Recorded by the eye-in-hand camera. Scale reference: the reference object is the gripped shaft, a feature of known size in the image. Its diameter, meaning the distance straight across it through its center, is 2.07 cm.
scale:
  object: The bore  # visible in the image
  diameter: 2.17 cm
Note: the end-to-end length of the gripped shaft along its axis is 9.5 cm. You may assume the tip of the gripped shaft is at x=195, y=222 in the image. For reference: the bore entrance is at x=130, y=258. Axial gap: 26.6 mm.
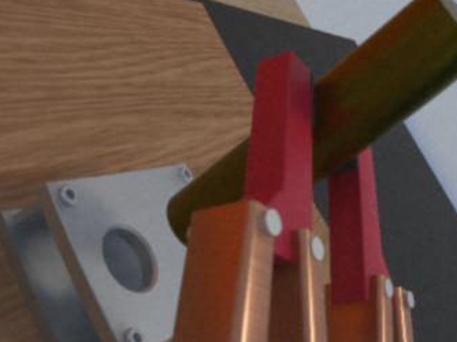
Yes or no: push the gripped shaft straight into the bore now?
No. Swing the gripped shaft's back end 6° toward the bottom of the picture and 9° away from the viewer, pivoting on its tip. Shift the gripped shaft 1 mm toward the bottom of the picture and 3 mm toward the viewer. Then slide it straight in.
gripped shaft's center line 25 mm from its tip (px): x=251, y=182
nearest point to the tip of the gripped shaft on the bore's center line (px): x=192, y=227
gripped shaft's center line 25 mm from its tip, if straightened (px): x=262, y=187
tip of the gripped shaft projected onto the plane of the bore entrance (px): x=134, y=253
